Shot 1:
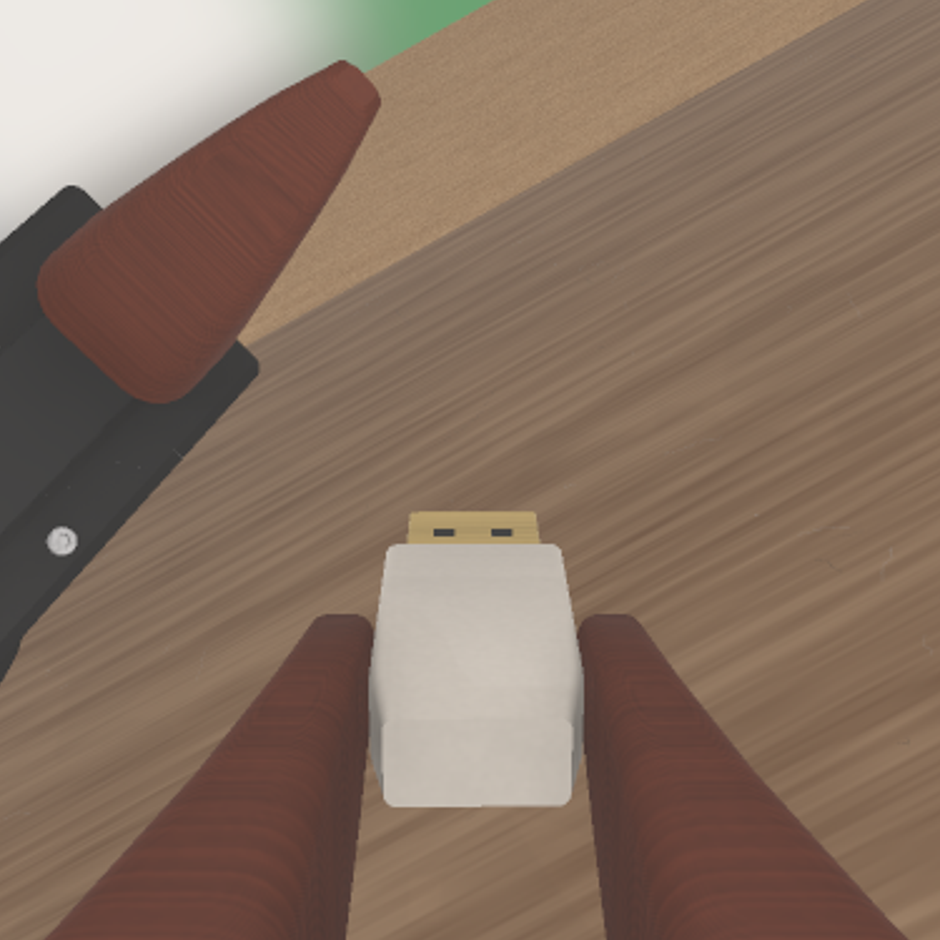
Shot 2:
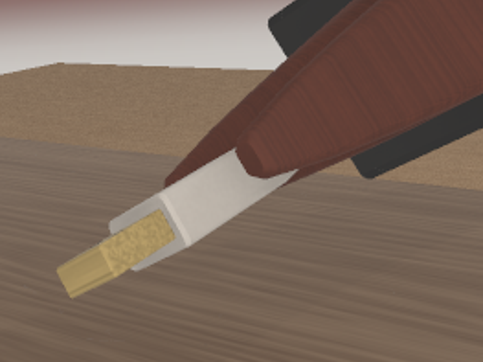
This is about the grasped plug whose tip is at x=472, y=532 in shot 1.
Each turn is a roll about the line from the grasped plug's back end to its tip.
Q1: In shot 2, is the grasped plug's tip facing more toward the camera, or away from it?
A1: toward

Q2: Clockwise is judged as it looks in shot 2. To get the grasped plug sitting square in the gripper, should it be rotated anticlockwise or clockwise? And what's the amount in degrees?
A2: 0 deg
